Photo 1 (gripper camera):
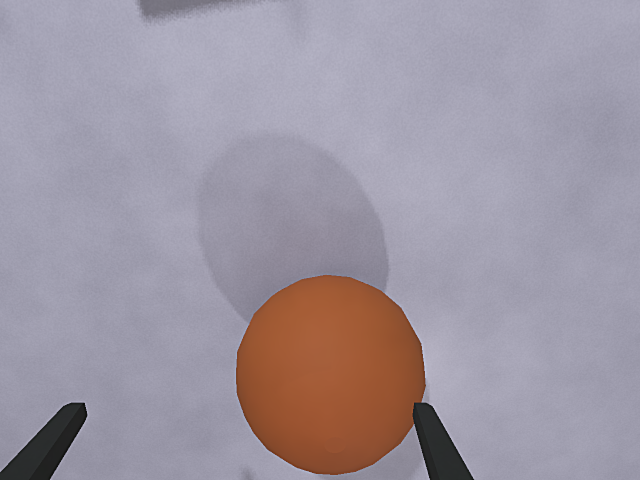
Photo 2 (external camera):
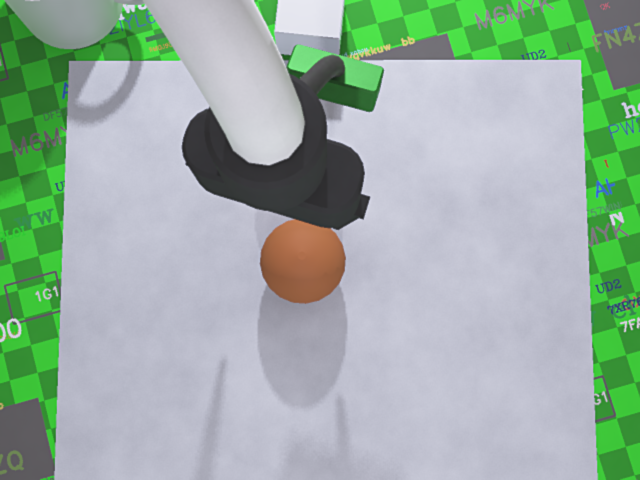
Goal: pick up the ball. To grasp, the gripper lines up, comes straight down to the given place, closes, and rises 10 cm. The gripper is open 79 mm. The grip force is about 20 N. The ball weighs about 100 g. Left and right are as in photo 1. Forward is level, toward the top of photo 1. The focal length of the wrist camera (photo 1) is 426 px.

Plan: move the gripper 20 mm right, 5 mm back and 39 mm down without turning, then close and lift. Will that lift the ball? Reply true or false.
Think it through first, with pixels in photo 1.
Open fingertips: [207, 331] and [445, 332]
Their height above the table: 44 mm
Way in: clear.
The fingers overlap it by 18 mm from their tips.
They meet a corner or a slope.
That's too steep for friction to hold.
Answer: false
